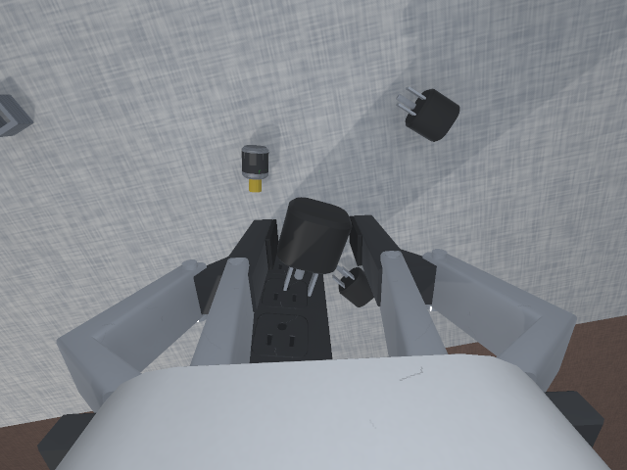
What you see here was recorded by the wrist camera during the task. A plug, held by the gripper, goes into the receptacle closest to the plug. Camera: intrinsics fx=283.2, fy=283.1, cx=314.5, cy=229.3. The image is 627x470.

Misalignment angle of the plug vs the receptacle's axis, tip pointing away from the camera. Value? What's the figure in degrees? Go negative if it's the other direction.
2.6
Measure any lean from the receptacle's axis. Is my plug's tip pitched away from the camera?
Yes.
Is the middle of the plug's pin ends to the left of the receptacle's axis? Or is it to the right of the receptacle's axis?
right
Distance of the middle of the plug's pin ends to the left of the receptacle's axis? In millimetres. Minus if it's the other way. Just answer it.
-6.0
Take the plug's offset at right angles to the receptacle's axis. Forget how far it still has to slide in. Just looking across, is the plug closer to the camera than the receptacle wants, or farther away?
farther away
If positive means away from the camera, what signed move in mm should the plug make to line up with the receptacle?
-1.4 mm
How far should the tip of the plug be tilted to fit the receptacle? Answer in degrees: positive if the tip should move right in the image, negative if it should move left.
+9.3°
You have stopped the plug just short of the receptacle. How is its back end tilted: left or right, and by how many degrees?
Right, 9.3°
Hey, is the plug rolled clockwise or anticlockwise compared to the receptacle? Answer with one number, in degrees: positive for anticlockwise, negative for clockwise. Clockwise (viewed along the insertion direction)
-0.9
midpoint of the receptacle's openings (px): (281, 333)
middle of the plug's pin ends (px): (297, 284)
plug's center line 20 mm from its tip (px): (307, 252)
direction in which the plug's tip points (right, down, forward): [-0.28, 0.86, 0.42]
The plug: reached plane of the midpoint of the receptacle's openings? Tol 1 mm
no
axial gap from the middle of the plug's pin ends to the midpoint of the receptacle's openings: 33.5 mm
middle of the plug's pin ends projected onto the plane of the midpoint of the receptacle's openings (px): (292, 332)
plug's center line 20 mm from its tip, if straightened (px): (301, 250)
